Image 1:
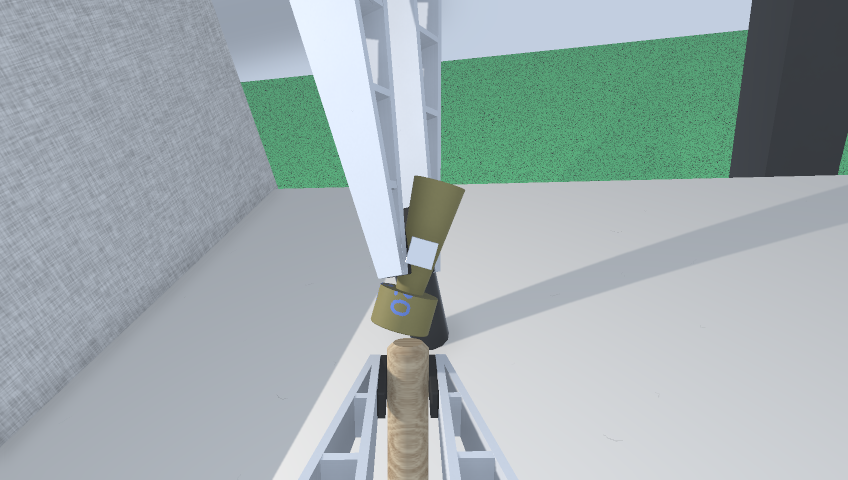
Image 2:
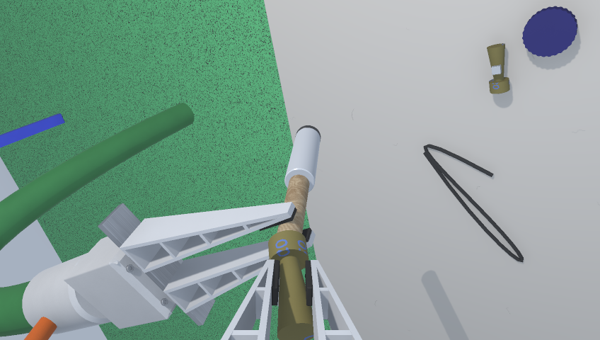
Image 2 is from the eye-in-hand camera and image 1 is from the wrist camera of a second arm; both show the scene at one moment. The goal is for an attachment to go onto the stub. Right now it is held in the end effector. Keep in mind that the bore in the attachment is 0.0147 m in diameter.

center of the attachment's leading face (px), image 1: (399, 327)
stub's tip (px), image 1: (407, 342)
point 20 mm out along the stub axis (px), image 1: (407, 281)
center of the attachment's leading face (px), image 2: (287, 242)
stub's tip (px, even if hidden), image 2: (287, 241)
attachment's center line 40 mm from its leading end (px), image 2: (295, 314)
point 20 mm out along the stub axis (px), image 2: (282, 268)
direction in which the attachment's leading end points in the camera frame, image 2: [-0.12, -0.65, 0.75]
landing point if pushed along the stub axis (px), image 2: (288, 236)
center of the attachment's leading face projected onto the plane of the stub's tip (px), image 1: (399, 340)

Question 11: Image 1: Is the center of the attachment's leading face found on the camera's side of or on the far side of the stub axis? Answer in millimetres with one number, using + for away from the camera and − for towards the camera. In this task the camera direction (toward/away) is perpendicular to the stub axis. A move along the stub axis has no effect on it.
1.9

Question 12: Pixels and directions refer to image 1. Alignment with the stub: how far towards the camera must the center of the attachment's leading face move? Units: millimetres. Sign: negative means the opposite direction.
1.9

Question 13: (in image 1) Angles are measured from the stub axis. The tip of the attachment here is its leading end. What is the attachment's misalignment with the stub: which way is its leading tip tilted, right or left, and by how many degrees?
Left, 16 degrees

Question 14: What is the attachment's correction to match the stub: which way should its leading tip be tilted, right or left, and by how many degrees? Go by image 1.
Right, 16 degrees

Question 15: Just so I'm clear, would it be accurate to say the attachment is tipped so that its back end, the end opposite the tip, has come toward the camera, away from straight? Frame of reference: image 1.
No

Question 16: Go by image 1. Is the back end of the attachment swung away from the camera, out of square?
Yes
